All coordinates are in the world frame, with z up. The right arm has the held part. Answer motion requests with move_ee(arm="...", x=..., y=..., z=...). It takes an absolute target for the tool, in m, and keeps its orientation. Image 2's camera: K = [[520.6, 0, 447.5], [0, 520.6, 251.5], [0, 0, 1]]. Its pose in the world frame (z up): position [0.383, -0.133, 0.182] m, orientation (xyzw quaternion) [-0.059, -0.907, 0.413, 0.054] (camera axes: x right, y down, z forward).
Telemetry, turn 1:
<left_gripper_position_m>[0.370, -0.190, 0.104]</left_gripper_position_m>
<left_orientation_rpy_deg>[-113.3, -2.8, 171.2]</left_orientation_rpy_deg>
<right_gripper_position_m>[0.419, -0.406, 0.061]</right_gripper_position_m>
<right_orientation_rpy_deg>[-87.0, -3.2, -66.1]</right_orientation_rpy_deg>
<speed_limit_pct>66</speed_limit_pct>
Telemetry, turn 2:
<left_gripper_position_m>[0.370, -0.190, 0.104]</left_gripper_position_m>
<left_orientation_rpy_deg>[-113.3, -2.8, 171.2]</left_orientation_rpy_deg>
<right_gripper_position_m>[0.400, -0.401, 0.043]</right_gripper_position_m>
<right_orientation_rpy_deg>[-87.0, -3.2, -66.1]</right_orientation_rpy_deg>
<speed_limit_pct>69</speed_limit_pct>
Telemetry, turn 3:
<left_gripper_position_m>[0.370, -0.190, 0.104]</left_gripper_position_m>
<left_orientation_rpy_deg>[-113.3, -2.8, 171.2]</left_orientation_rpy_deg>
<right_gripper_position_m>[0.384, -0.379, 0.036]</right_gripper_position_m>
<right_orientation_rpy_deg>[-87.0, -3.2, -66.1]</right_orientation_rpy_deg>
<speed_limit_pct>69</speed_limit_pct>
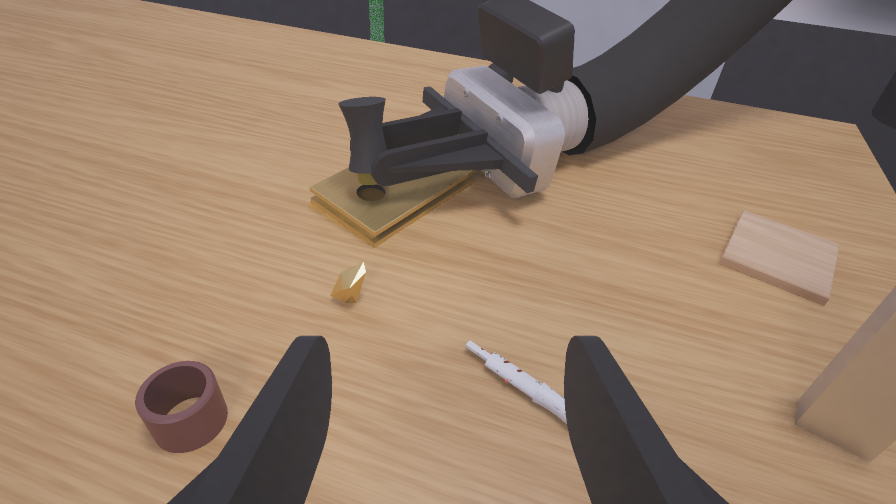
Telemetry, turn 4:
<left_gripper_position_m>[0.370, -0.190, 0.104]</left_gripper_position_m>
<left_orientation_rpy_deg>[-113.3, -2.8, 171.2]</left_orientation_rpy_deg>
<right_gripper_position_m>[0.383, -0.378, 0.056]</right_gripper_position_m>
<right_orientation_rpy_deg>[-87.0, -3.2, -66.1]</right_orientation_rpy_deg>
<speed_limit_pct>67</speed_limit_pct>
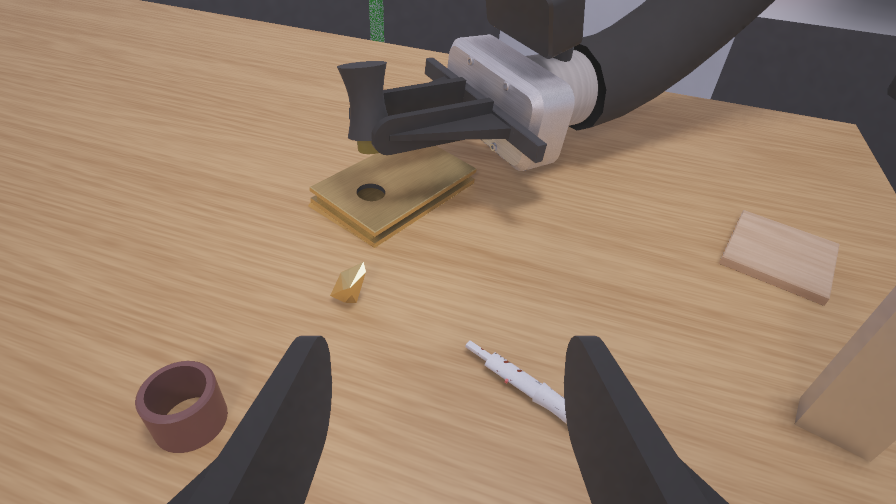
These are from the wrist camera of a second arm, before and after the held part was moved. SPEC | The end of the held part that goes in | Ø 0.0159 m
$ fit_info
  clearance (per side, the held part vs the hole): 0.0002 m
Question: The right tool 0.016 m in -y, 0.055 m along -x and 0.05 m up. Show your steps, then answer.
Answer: Now at [0.383, -0.378, 0.056]
Move by [-0.055, -0.016, 0.050]
x: 0.383 - 0.055 = 0.328
y: -0.378 - 0.016 = -0.394
z: 0.056 + 0.050 = 0.106
Answer: move_ee(arm="right", x=0.328, y=-0.394, z=0.106)
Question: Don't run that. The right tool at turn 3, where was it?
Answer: [0.384, -0.379, 0.036]
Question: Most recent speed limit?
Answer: 67%
